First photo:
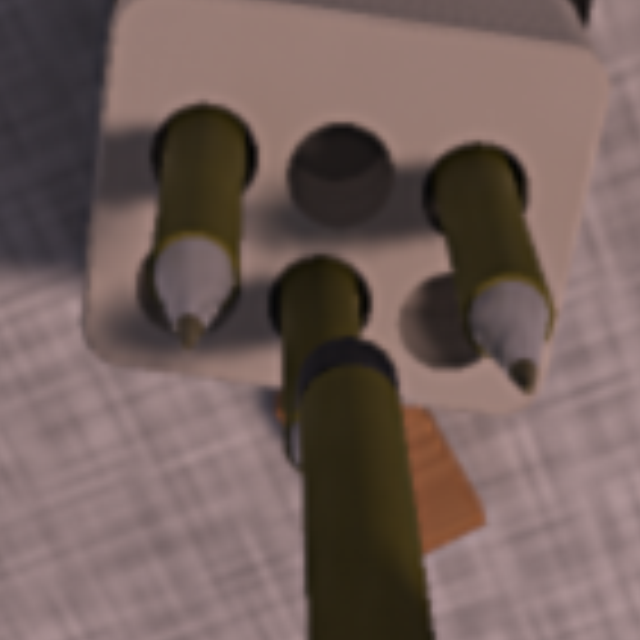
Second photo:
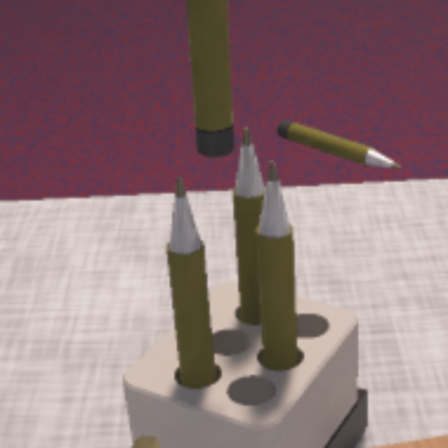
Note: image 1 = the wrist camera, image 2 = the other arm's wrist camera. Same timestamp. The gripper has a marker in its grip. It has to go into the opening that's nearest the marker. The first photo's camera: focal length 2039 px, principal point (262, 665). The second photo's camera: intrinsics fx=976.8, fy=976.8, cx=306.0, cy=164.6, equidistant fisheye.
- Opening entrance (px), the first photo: (340, 176)
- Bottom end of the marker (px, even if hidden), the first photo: (347, 380)
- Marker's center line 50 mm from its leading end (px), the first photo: (367, 603)
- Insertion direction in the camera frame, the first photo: [0.00, -0.52, 0.86]
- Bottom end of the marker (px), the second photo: (215, 151)
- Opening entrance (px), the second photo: (228, 342)
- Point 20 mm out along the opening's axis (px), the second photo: (224, 290)
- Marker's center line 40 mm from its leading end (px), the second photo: (207, 18)
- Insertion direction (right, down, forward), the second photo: [0.02, 0.90, 0.43]
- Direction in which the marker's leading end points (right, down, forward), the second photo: [0.02, 0.91, 0.42]
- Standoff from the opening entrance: 68.6 mm
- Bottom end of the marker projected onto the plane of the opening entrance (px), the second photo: (229, 344)
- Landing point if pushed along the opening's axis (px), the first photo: (331, 183)
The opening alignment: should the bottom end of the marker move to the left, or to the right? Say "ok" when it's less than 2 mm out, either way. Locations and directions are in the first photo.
ok
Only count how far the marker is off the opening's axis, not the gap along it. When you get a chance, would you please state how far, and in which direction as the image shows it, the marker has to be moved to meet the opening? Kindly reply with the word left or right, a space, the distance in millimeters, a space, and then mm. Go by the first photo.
right 1.4 mm
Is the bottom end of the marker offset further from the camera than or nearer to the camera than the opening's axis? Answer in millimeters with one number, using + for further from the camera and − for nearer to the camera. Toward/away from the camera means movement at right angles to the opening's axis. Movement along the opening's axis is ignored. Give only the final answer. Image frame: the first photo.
0.9
